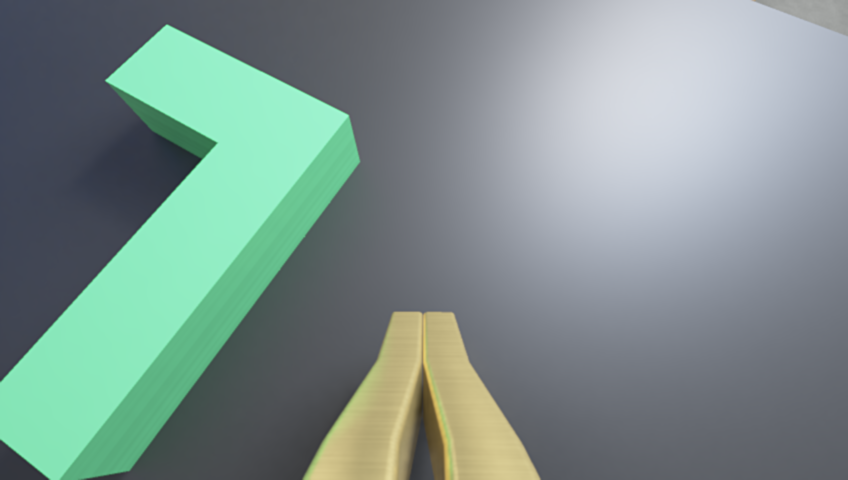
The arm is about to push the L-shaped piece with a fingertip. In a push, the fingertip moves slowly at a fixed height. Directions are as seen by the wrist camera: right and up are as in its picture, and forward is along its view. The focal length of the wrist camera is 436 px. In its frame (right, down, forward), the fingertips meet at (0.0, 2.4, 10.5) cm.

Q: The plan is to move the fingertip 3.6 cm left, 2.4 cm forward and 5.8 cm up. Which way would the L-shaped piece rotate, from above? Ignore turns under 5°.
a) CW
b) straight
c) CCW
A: c

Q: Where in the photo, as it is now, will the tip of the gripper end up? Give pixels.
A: (299, 126)

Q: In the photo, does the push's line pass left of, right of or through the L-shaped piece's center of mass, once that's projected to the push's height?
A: Right of it

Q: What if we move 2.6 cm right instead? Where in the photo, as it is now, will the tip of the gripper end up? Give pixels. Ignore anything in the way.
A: (530, 341)

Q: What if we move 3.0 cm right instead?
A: (548, 341)

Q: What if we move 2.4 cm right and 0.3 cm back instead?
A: (526, 344)

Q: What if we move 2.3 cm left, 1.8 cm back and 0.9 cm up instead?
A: (306, 315)
